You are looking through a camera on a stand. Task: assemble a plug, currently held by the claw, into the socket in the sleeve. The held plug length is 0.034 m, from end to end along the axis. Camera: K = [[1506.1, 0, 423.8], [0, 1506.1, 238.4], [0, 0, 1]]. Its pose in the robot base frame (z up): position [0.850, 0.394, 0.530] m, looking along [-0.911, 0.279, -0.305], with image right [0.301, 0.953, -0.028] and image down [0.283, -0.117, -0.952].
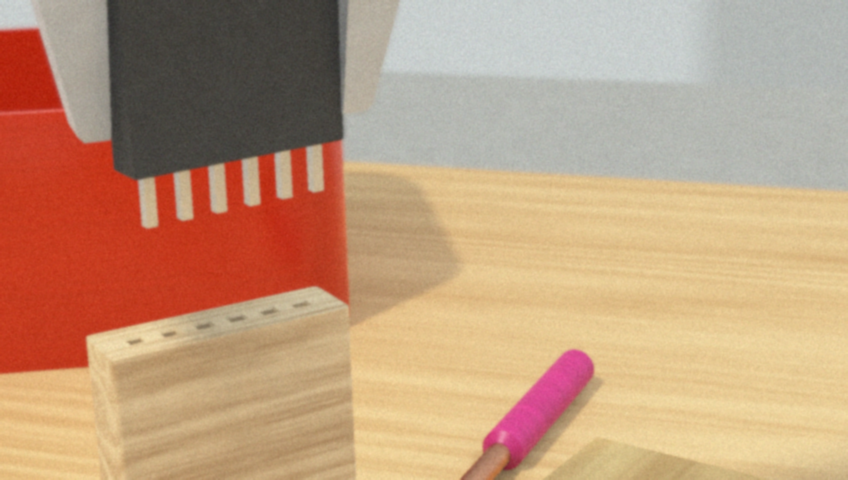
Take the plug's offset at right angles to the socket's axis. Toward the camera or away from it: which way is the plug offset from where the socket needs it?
Toward

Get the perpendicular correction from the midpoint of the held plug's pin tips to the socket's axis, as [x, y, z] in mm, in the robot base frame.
[-8.2, -2.0, 0.0]

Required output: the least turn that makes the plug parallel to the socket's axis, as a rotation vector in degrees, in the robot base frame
[0, -1, 0]

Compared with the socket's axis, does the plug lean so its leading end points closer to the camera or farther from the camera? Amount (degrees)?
Farther, 1°

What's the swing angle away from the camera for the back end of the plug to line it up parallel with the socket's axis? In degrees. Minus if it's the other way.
+1

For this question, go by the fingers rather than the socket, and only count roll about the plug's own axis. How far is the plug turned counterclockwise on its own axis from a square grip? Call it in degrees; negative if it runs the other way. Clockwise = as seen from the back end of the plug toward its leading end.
+11

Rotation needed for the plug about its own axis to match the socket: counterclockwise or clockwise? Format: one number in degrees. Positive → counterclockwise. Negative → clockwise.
-5

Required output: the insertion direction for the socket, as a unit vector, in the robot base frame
[0.00, 0.00, -1.00]
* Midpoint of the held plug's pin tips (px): (236, 207)
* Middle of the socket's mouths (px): (220, 321)
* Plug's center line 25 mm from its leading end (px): (224, 22)
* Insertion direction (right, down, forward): [0.03, 0.95, 0.30]
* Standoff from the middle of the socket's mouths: 19.1 mm
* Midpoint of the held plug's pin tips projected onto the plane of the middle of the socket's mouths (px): (245, 339)
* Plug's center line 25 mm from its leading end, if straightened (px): (223, 22)
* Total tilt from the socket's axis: 1°
